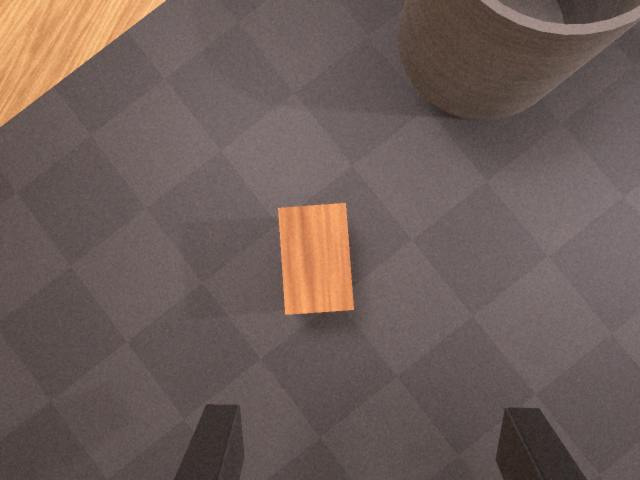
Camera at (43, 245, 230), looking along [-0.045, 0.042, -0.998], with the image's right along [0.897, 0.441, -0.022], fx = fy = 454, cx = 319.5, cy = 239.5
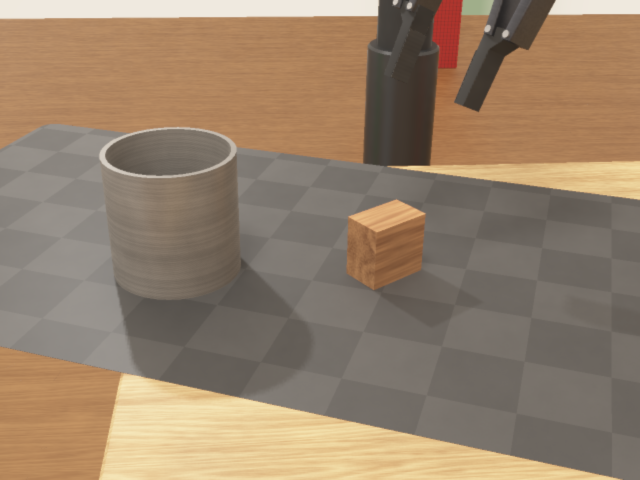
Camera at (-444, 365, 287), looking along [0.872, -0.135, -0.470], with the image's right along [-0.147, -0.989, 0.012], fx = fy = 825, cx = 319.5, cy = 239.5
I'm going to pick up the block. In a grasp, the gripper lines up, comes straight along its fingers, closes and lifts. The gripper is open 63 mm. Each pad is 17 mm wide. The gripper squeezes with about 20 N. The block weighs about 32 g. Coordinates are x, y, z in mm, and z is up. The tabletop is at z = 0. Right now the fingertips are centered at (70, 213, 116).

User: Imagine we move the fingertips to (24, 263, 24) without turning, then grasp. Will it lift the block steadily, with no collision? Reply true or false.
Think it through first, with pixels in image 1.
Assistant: Open fingertips: (240, 212) and (378, 212)
Their height above the table: 24 mm
Way in: clear.
The fingers overlap it by 25 mm from their tips.
Width at the pads: 29 mm
Once gripped, the pads press on it head-on.
Weight: about 32 g
Center of mass: (317, 259)
The pads can hold that.
Answer: true

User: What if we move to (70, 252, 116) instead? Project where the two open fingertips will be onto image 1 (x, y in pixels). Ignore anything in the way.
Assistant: (313, 287) and (567, 288)
